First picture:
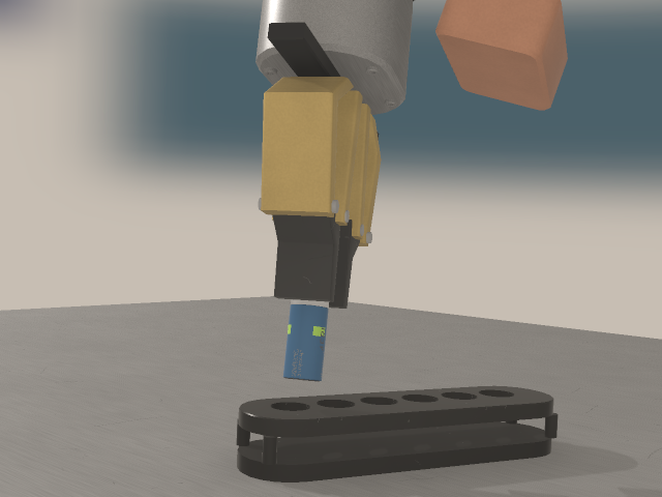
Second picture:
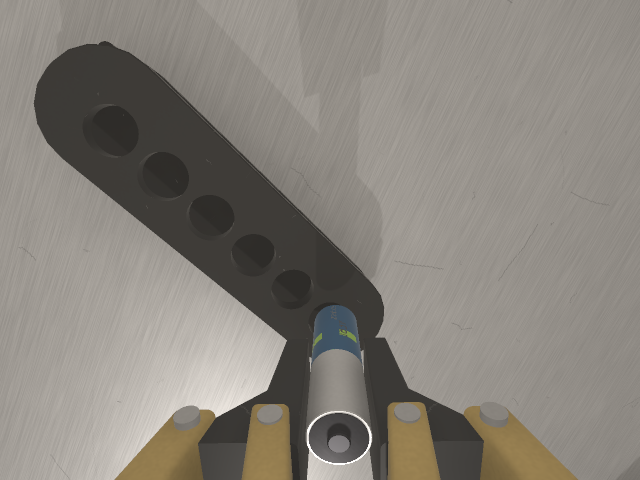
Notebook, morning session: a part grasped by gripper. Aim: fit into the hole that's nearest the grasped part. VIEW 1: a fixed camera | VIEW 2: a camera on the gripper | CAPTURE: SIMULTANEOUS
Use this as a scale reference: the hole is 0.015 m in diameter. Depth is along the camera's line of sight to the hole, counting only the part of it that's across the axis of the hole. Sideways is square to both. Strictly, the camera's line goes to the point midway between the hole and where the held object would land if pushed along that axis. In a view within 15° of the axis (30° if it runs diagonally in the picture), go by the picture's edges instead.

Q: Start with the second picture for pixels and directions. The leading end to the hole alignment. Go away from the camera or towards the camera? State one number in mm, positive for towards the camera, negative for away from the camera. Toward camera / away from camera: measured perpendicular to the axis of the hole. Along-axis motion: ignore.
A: -4
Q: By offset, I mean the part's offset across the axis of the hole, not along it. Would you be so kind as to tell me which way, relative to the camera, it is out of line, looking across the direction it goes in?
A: Toward the camera
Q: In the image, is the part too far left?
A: No
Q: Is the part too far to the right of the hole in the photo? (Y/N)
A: Y
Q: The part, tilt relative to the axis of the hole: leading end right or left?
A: right
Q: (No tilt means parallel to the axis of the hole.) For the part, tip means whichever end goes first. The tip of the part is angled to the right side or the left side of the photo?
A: It is angled to the right side.
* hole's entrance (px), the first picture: [290, 406]
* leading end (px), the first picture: [302, 379]
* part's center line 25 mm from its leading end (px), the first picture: [308, 312]
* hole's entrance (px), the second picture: [328, 321]
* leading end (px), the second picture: [335, 323]
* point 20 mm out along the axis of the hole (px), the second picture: [341, 350]
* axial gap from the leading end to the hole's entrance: 10 mm
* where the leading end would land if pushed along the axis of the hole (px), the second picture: [329, 310]
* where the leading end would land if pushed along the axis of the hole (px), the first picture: [301, 407]
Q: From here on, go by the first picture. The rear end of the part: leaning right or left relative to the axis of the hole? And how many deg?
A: right, 3.5°
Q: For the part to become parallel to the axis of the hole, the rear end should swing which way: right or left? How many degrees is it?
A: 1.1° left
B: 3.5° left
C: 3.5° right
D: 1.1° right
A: B
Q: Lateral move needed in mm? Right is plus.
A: -4 mm
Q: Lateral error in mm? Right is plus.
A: 4 mm
